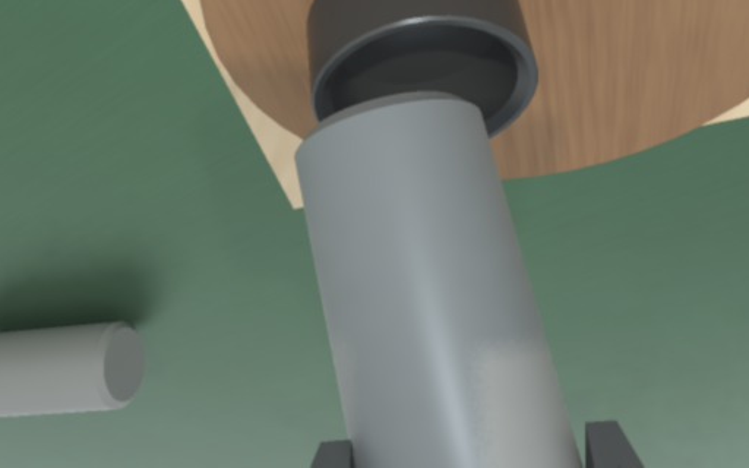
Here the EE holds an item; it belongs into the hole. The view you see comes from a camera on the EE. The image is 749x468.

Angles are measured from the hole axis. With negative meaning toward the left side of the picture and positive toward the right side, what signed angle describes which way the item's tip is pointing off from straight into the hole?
-5°

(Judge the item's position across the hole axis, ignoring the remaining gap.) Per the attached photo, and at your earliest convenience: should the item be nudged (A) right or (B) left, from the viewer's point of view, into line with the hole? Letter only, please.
A

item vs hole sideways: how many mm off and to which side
6 mm, left

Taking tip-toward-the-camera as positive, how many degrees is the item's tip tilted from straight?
18 degrees

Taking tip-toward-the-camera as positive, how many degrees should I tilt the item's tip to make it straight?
-18 degrees

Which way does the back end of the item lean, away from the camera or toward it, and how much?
Away from the camera, 18 degrees.
